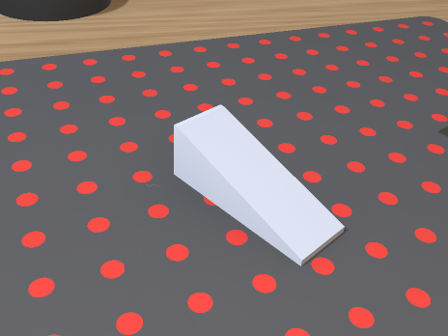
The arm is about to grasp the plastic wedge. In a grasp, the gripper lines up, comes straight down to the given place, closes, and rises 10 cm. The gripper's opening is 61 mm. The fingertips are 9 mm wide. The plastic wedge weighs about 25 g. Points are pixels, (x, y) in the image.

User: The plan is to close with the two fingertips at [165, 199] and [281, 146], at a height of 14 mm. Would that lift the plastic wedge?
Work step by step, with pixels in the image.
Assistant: Way in: clear.
The fingers overlap it by 5 mm from their tips.
Width at the pads: 27 mm
Once gripped, the pads press on it head-on.
Weight: about 25 g
Center of mass: [239, 174], 1 mm horizontally from the middle of where it's gripped
The pads can hold that.
Answer: Yes
